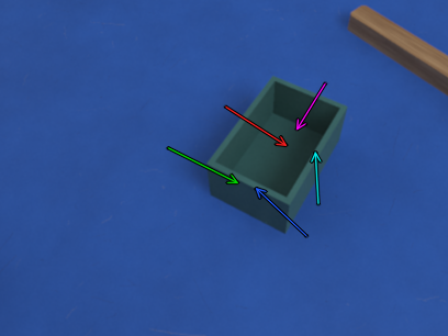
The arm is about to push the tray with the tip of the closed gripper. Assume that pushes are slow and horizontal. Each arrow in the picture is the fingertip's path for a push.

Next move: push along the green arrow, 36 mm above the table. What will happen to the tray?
It slides, and turns counterclockwise by about 25° (seen from above).
